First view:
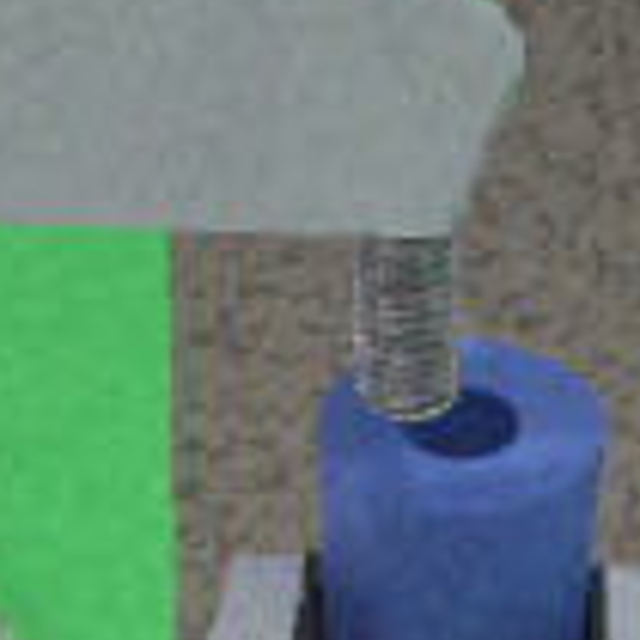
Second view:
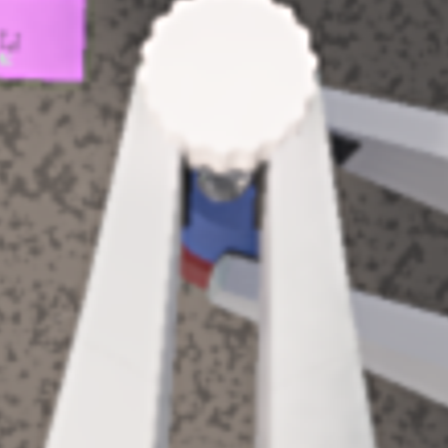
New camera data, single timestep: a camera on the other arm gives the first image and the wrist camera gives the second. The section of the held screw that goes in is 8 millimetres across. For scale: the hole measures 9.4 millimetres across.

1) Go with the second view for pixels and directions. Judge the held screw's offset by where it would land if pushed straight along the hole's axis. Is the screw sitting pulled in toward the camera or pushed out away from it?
Pulled in toward the camera, 4 mm.

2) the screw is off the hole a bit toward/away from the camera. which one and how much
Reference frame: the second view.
toward, 4 mm

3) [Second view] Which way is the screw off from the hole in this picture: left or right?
left

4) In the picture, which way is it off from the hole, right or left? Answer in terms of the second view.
left

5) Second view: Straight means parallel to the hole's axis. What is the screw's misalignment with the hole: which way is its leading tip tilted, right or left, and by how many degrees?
Right, 3 degrees
